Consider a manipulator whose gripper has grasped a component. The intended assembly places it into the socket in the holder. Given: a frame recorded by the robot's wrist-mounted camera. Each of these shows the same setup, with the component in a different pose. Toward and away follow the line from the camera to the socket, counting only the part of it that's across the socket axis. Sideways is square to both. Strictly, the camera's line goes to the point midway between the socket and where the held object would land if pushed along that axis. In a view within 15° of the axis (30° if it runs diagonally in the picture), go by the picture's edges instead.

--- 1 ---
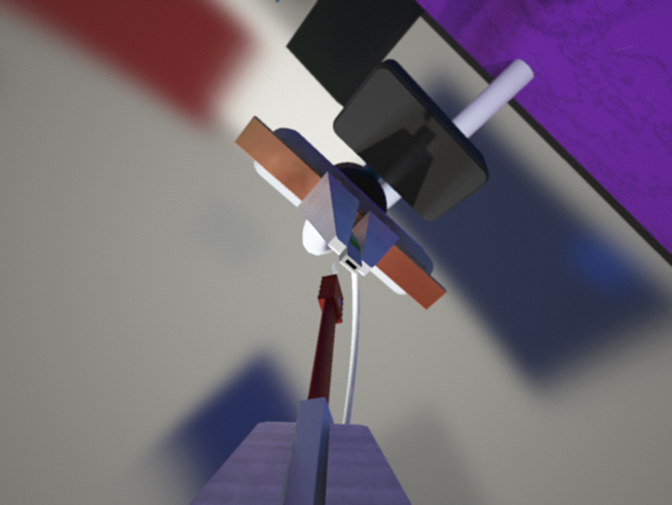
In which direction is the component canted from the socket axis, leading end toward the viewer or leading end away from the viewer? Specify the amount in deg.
Toward, 1.8°
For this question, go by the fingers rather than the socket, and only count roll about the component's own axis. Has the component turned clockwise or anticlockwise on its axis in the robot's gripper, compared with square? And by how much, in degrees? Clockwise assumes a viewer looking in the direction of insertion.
Anticlockwise, 14.4°
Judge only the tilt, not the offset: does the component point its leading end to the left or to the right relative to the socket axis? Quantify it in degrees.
Right, 1.5°
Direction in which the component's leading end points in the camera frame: [0.05, -0.37, 0.93]

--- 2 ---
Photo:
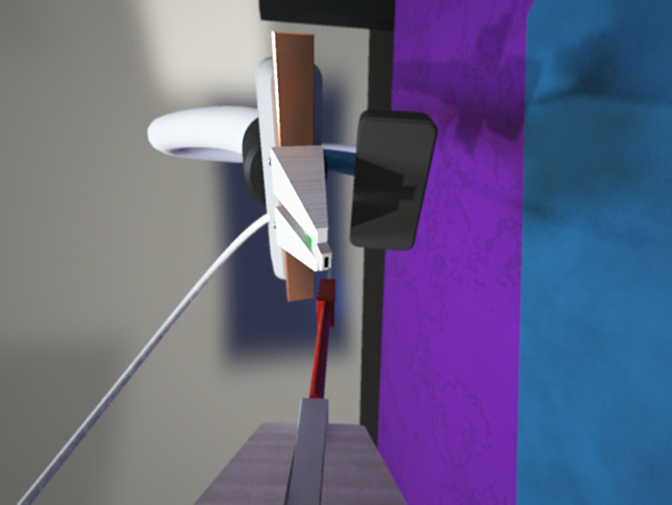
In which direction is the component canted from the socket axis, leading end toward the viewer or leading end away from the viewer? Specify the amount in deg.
Away, 18.9°
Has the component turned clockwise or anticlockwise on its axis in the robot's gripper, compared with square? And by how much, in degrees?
0.0°
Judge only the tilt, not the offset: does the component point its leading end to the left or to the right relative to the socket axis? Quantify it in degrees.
Right, 11.4°
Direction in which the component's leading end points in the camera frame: [0.02, -0.34, 0.94]

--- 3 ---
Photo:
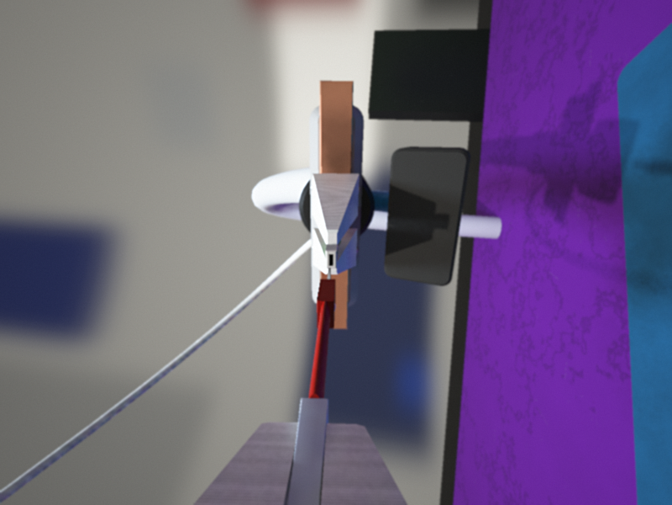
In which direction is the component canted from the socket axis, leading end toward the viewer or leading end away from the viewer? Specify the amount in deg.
0.0°
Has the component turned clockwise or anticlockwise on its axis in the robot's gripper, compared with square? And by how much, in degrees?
0.0°
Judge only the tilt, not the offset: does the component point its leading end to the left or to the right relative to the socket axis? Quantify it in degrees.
0.0°
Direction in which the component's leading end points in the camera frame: [0.02, -0.34, 0.94]

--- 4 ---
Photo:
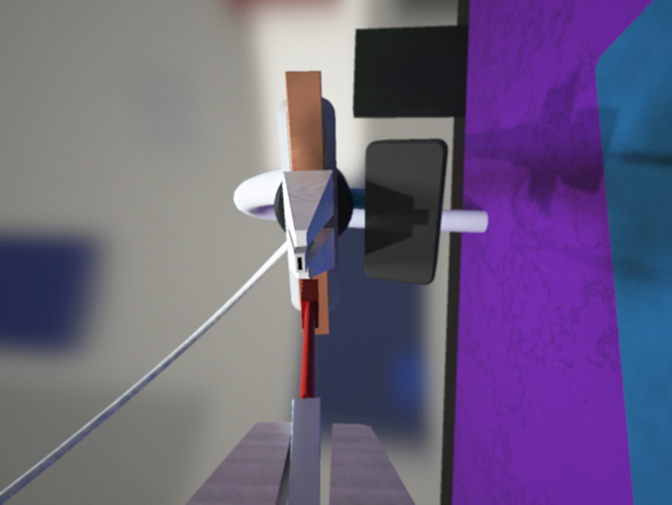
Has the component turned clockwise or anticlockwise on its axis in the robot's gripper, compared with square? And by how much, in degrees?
0.0°
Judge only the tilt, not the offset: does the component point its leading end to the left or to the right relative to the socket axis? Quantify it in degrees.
Left, 2.6°
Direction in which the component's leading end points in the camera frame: [-0.06, -0.34, 0.94]

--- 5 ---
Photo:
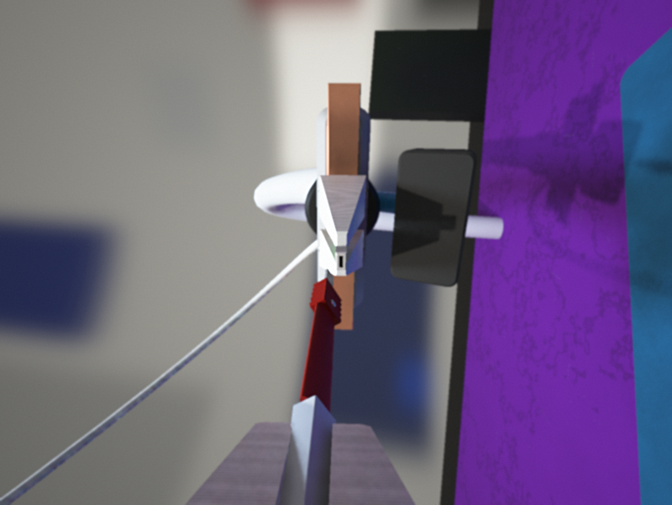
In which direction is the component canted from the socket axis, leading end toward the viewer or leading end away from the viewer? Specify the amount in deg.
0.0°
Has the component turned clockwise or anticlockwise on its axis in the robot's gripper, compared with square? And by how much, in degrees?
Anticlockwise, 31.7°
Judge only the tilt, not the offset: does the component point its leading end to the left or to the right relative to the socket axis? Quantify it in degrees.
0.0°
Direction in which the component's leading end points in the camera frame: [0.02, -0.34, 0.94]

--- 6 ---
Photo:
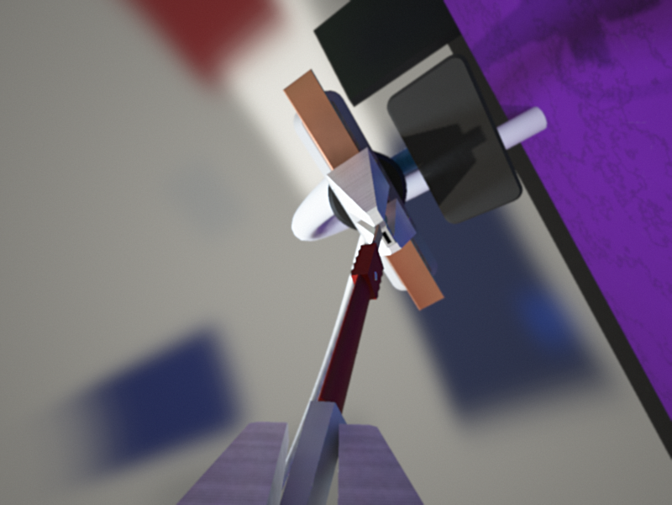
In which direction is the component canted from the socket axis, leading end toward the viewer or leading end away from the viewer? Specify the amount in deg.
Toward, 9.3°
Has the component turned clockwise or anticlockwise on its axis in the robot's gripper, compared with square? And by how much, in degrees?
Anticlockwise, 19.4°
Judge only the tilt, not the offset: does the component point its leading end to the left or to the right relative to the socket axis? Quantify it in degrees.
Right, 18.9°
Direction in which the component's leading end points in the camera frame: [0.25, -0.57, 0.78]
